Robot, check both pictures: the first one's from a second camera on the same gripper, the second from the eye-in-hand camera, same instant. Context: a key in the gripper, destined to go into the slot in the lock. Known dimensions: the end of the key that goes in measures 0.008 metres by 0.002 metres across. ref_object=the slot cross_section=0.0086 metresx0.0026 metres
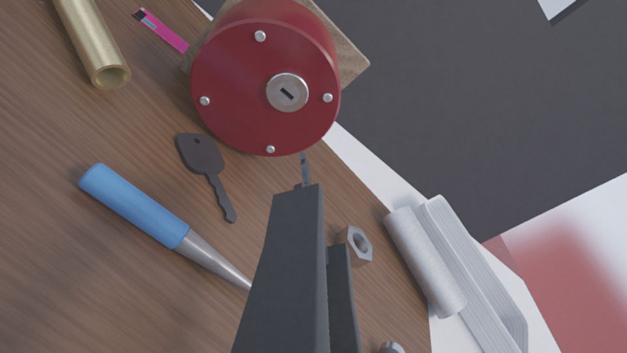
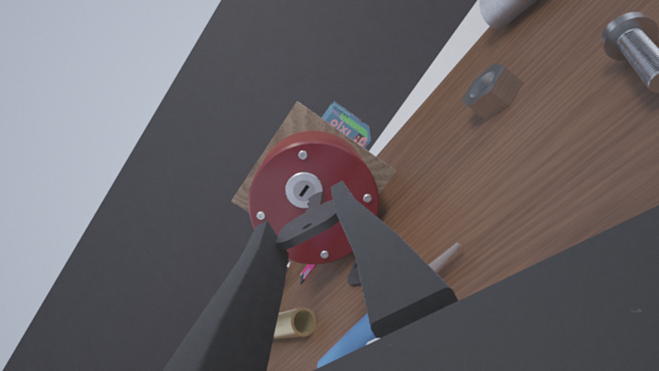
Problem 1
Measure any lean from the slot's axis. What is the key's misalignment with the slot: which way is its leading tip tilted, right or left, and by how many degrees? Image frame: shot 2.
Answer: Right, 4 degrees
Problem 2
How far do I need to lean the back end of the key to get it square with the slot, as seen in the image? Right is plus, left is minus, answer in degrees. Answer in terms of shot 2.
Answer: 4°
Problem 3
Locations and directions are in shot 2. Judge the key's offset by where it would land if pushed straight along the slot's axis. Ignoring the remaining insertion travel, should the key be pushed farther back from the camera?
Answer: Yes.
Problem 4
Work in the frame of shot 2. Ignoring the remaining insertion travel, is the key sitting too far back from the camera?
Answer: No.
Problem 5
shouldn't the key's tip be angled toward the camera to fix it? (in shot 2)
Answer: yes
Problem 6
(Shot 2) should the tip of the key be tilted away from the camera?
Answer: no
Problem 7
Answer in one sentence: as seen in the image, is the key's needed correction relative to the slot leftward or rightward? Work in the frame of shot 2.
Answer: Its needed correction is leftward.
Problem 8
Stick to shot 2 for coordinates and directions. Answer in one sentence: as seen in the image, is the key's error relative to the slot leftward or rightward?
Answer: Its error is rightward.
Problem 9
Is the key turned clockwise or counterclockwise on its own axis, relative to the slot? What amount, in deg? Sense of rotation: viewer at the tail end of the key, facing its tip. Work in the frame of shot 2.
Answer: 27° clockwise
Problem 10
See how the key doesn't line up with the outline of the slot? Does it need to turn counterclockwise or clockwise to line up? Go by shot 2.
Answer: counterclockwise
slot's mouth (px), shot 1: (287, 93)
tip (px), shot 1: (303, 154)
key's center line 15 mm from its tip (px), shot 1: (305, 174)
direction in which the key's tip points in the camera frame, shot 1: [-0.09, -0.61, 0.79]
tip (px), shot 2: (316, 195)
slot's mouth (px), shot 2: (304, 190)
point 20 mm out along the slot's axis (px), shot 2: (303, 201)
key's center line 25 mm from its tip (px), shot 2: (313, 208)
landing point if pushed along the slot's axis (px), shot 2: (314, 173)
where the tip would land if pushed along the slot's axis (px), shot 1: (305, 107)
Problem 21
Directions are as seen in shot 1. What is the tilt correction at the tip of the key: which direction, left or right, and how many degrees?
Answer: Right, 5°
